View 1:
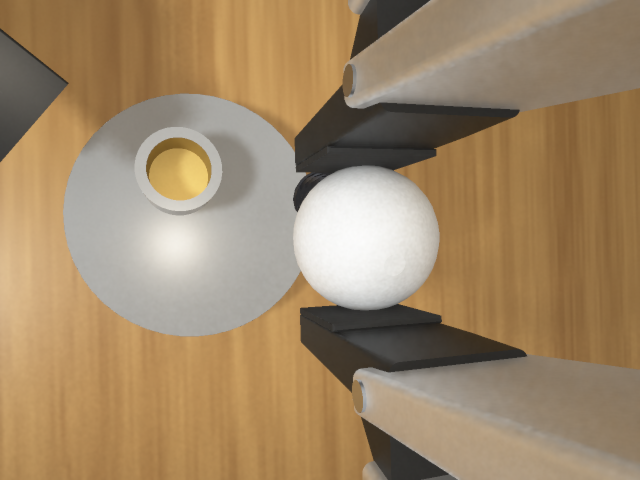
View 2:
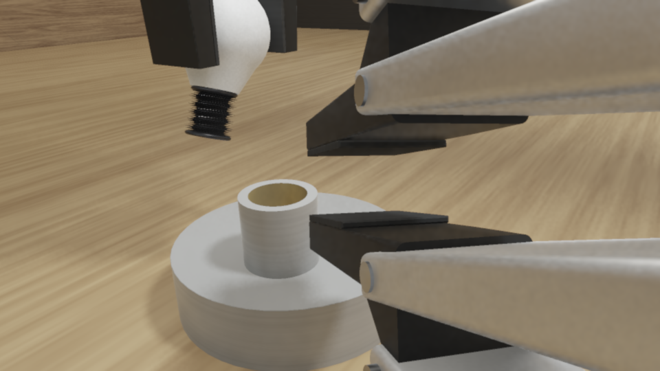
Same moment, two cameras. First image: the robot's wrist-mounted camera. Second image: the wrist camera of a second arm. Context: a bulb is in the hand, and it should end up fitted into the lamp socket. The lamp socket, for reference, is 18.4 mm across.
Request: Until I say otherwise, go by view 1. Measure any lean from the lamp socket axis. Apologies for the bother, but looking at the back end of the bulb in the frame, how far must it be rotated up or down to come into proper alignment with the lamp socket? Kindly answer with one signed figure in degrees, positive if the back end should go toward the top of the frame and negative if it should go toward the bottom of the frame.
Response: +20°

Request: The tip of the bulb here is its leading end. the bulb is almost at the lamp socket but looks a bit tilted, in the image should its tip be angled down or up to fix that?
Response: its tip should be angled down.

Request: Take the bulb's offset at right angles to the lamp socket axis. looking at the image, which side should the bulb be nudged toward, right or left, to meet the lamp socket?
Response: left

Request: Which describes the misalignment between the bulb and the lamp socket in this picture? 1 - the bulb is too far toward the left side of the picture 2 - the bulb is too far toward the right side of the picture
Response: 2

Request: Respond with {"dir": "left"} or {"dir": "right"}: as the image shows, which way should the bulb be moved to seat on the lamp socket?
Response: {"dir": "left"}

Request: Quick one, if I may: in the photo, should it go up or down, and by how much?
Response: Up, 8.0 mm

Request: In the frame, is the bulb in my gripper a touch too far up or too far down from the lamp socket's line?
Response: down
